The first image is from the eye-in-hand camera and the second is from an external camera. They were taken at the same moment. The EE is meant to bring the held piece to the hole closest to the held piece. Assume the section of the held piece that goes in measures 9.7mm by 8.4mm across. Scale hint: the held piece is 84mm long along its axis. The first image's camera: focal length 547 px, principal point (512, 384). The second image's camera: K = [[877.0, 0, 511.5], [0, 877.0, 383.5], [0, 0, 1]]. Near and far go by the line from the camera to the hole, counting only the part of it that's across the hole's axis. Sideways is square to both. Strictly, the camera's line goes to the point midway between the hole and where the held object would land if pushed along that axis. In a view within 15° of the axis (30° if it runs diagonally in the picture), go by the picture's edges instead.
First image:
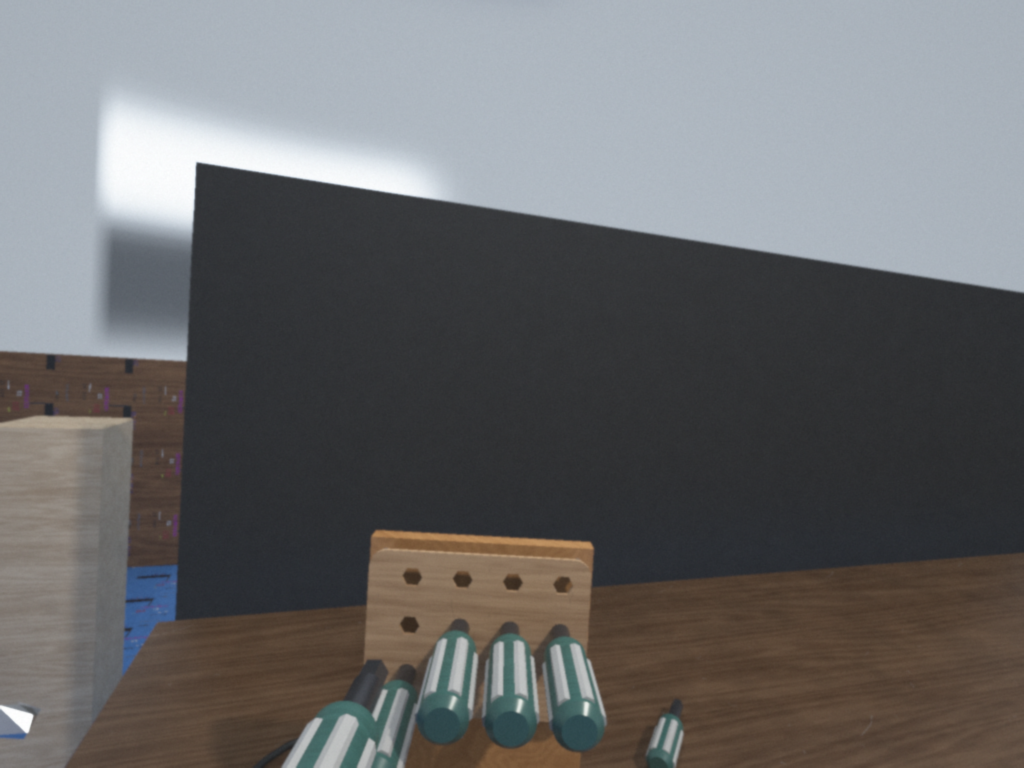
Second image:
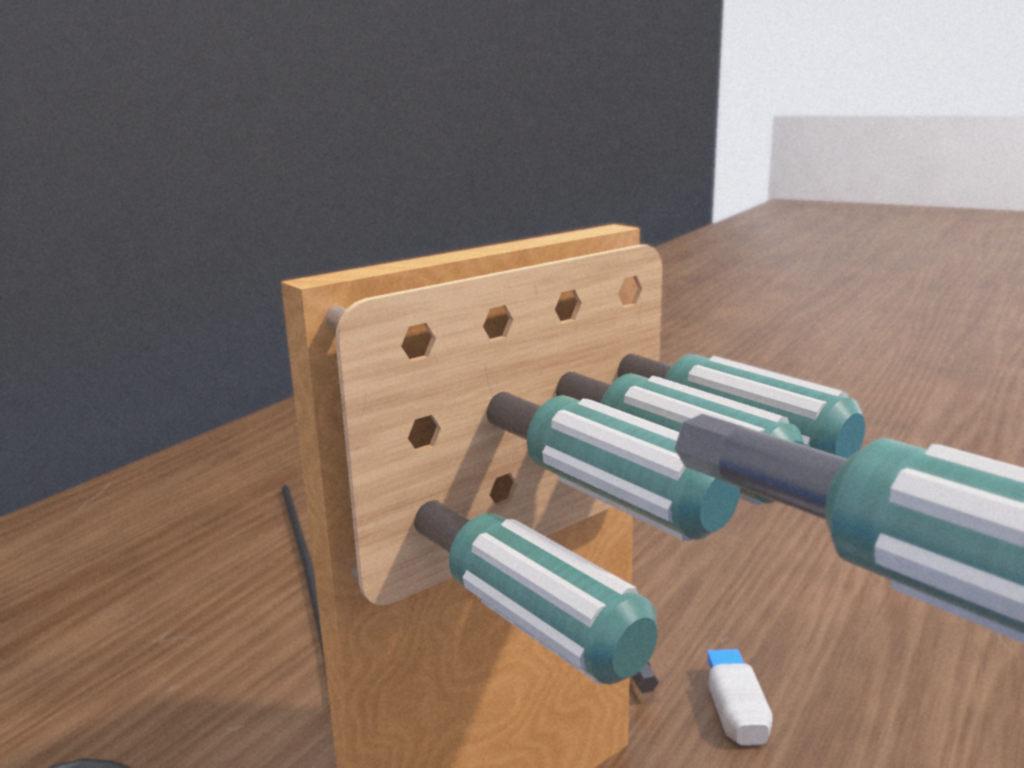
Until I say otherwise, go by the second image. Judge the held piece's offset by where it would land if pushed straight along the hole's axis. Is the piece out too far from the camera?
Yes

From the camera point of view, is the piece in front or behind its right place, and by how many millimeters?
Behind, 1.7 mm

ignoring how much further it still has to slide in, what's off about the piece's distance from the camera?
it's too far

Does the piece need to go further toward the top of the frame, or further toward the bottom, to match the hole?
Further toward the bottom

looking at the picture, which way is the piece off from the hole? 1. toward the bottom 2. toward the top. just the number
2

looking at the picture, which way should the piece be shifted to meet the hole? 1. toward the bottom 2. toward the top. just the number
1

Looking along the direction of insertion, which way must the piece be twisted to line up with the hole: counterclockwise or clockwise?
clockwise

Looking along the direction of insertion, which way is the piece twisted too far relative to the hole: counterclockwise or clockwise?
counterclockwise
